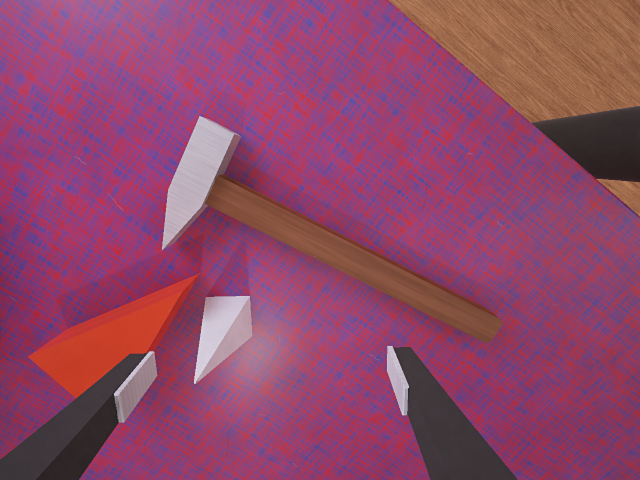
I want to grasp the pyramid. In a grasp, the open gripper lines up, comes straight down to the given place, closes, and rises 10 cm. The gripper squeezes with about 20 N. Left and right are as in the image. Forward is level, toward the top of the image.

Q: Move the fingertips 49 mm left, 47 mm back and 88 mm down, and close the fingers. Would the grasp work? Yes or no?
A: Yes

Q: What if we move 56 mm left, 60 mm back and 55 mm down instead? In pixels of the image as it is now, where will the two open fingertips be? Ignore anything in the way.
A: (106, 407) and (259, 403)

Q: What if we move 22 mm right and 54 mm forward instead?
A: (206, 215) and (459, 210)

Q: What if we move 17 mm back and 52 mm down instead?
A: (202, 336) and (365, 332)
